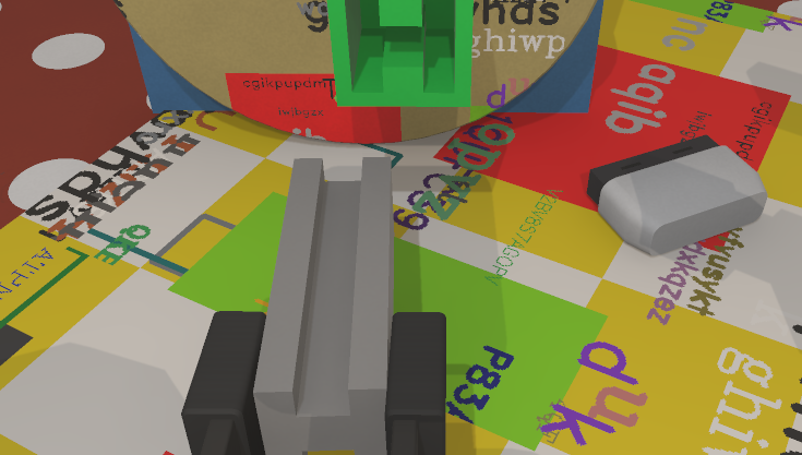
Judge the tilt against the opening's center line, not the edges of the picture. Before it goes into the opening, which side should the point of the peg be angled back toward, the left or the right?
It should be angled back toward the right.
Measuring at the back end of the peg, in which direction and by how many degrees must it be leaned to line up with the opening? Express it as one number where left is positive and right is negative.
+1.8°
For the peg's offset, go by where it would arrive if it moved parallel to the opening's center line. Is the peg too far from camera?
Yes
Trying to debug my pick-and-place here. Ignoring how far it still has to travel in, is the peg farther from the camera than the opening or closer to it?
Farther
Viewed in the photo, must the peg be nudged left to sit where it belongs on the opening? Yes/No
No
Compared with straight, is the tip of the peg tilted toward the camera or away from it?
The tip is tilted 4.8° away from the camera.
